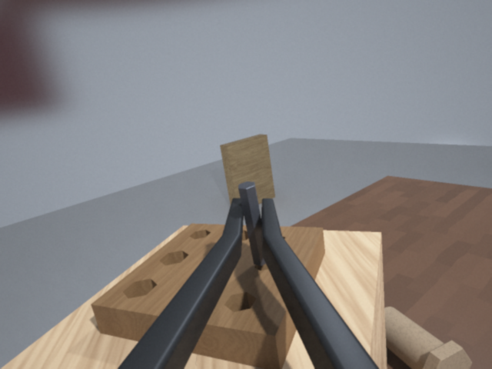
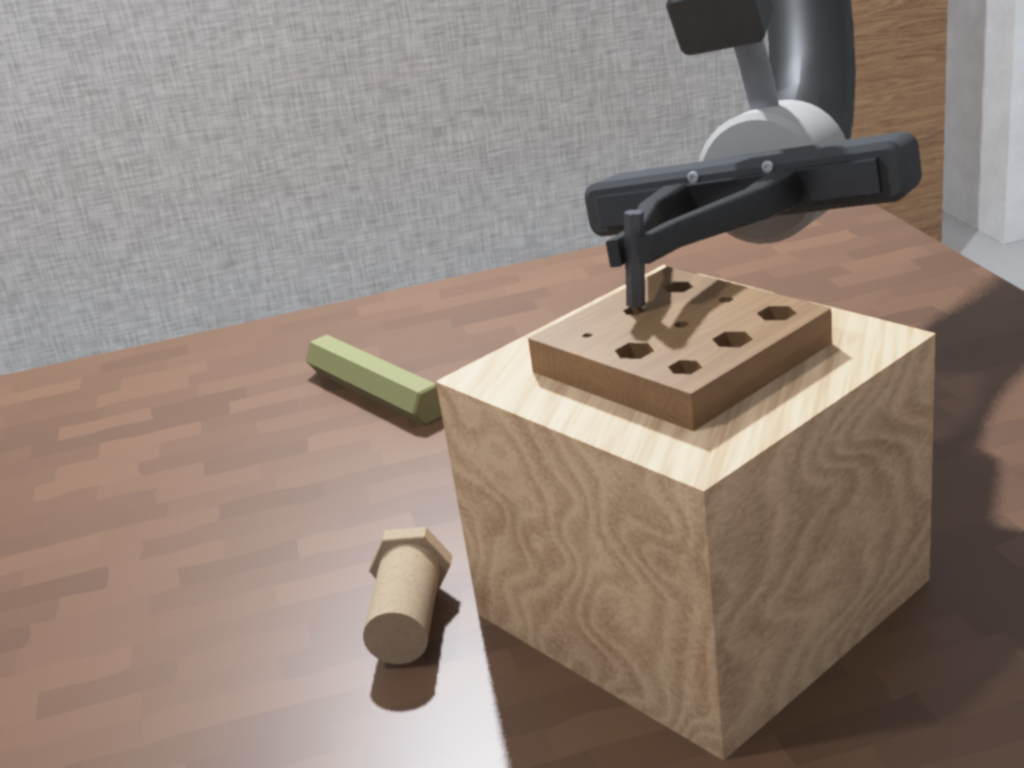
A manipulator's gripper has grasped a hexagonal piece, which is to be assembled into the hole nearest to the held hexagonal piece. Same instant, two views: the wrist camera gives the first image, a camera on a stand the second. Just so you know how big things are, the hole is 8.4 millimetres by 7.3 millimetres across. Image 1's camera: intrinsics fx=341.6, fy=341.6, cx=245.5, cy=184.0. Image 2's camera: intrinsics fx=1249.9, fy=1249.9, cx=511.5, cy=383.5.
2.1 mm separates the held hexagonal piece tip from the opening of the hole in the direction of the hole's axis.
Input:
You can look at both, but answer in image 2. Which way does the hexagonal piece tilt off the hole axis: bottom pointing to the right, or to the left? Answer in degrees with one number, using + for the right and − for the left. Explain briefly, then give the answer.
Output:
Bottom at [636, 305]
30 mm back along its center line: [634, 226]
If it were straight, that would be at [628, 229]
The difference has a component of 5.6 px to the right
At about 2.79 px/mm, that's 5.6 / 2.79 = 2.0 mm
Its back end leans asin(2.0 / 30) = 4° that way, so its bottom points to the left
Final answer: -4

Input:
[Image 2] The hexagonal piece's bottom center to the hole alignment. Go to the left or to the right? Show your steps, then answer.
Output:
Bottom at [636, 305], hole at [634, 310]
Gap along the axis ≈ 2.1 mm
Pushed straight in, it lands at [636, 310]
Its miss has a component of 2.2 px to the right
Scale that way ≈ 2.71 px/mm
Offset = 2.2 / 2.71 = 0.8 mm
Final answer: left

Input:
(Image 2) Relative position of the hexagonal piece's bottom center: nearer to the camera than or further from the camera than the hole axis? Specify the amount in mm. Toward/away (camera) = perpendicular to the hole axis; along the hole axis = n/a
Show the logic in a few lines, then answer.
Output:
Image 2: bottom at [636, 305], hole at [634, 310]
Image 1: bottom at [261, 260], hole at [263, 265]
Let g be the gap along the axis, d the offset away from image 2's camera, and s the offset to the right in image 2
s ≈ 0.8 mm
In image 2 it looks 1.8 mm out along the axis: 0.91 g + 0.41 d = 1.8
In image 1 it looks 1.8 mm out along the axis: 0.86 g - 0.47 d - 0.17 s = 1.8
Solving: g = 2.1 mm, d = -0.3 mm
Final answer: nearer, 0.3 mm

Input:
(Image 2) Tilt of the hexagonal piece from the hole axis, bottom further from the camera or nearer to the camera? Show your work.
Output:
Bottom at [636, 305]
30 mm back along its center line: [634, 226]
If it were straight, that would be at [628, 229]
The difference has a component of 2.7 px further from the camera
At about 0.98 px/mm, that's 2.7 / 0.98 = 2.8 mm
Its back end leans asin(2.8 / 30) = 5° that way, so its bottom points nearer to the camera
Final answer: nearer
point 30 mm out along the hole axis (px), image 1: [253, 198]
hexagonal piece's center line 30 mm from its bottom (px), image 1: [248, 197]
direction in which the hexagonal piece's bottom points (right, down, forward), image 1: [0.18, 0.91, 0.39]
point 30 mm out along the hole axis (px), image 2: [626, 234]
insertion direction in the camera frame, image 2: [0.13, 0.88, 0.45]
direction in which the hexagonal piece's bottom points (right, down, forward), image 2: [0.06, 0.93, 0.37]
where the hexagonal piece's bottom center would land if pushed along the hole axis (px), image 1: [261, 265]

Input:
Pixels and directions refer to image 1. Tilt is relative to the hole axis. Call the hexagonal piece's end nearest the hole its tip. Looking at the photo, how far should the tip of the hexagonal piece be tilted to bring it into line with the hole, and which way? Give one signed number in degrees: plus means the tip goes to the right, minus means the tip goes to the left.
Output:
-2°
